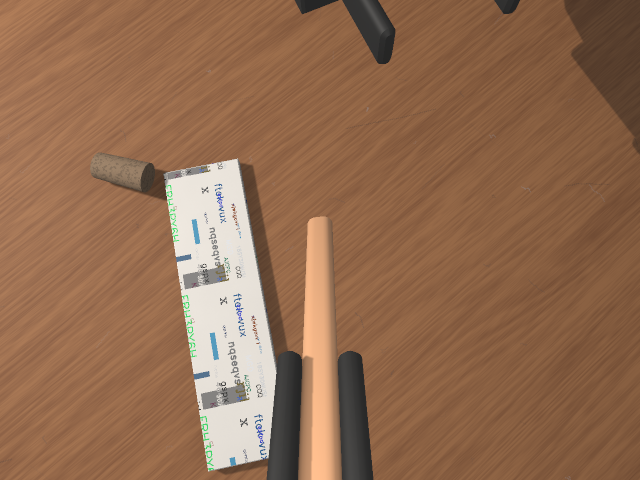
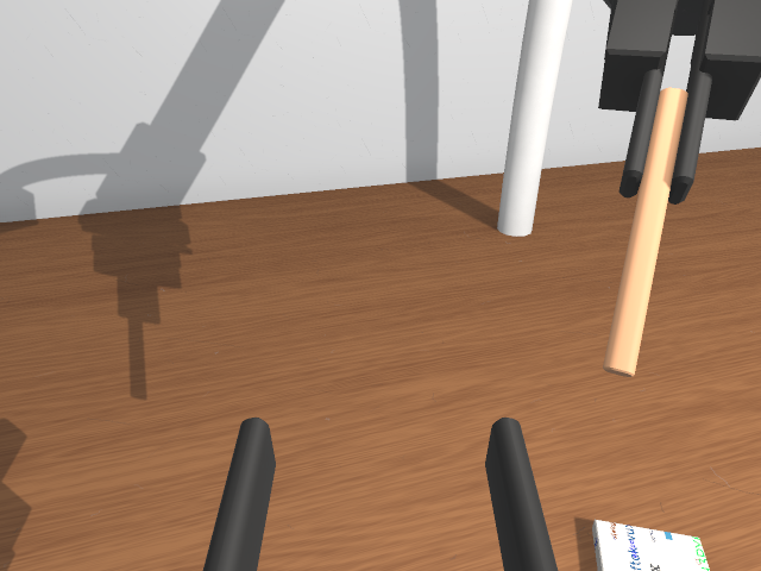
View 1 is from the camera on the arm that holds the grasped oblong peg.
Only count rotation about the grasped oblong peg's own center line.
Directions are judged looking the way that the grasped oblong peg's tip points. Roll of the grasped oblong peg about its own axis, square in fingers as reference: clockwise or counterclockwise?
counterclockwise

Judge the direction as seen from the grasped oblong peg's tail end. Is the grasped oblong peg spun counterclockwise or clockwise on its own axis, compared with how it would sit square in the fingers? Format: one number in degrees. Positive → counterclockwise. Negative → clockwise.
7
